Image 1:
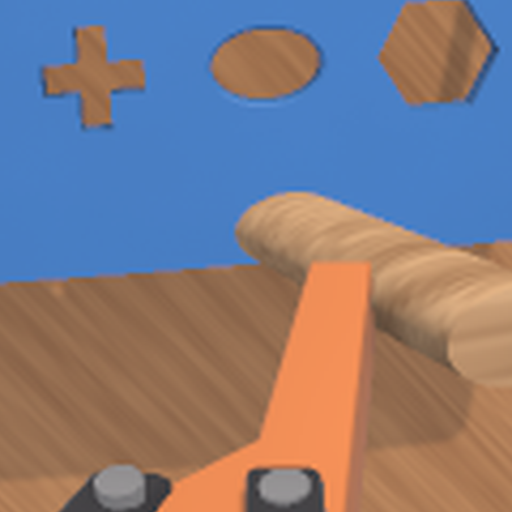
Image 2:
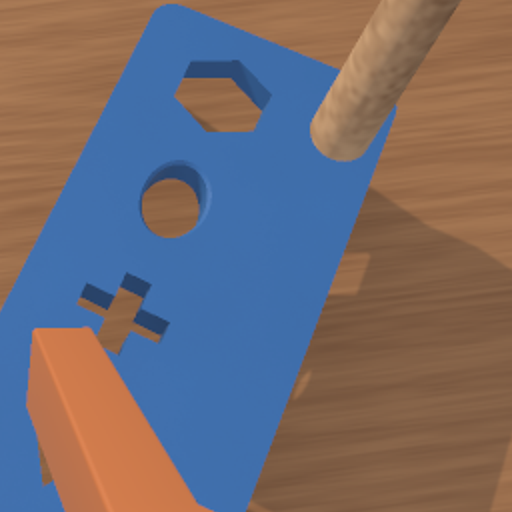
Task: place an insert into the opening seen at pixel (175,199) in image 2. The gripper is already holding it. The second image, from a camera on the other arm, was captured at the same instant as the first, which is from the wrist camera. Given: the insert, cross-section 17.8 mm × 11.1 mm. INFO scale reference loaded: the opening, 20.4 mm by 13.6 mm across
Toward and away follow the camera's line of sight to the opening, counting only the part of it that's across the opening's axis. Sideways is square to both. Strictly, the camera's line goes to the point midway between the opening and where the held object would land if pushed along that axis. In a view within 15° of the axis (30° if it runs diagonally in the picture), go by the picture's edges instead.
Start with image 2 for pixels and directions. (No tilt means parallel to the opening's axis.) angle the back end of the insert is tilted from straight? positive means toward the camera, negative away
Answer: -17°
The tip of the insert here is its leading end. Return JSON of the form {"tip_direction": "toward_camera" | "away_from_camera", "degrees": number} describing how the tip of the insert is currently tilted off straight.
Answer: {"tip_direction": "toward_camera", "degrees": 17}
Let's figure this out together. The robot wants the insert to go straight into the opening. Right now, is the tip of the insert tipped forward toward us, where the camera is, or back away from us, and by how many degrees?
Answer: Forward toward us, 17 degrees.
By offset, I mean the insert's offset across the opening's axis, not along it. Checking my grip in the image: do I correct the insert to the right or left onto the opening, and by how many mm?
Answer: Left, 20 mm
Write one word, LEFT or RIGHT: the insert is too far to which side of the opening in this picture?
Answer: RIGHT
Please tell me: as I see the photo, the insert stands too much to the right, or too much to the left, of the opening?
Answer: Too much to the right
